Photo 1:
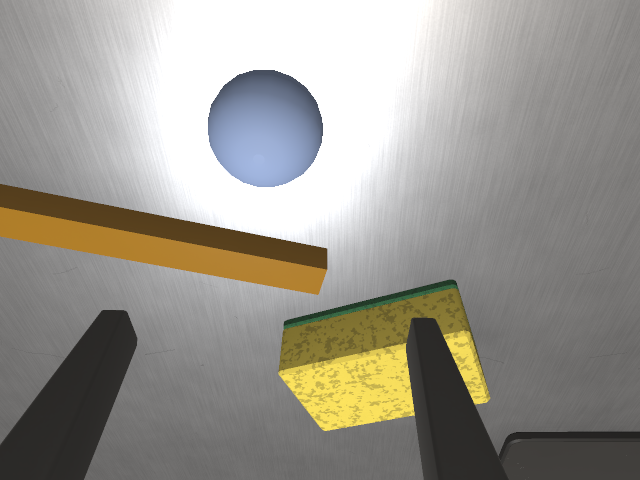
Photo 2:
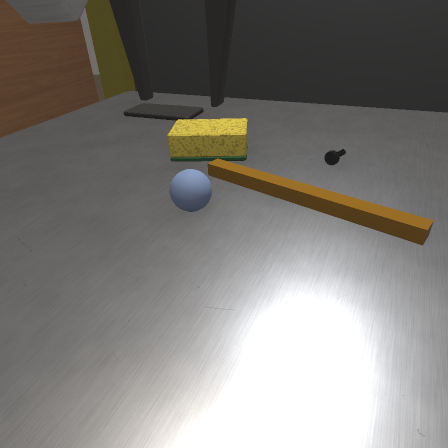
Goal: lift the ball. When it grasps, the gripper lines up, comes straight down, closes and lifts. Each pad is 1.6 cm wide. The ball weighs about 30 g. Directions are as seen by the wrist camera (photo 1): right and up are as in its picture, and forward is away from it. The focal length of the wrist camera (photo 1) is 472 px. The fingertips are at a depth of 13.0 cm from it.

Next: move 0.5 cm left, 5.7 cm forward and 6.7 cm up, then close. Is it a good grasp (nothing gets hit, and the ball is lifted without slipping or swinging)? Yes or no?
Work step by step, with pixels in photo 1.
Open fingertips: (176, 131) and (367, 134)
Their height above the table: 2.5 cm
Way in: clear.
The fingers overlap it by 2.0 cm from their tips.
Width at the pads: 4.4 cm
Once gripped, the pads press on it about 10° from head-on.
Weight: about 30 g
Center of mass: (266, 129), 0.0 cm horizontally from the middle of where it's gripped
The pads can hold that.
Answer: Yes
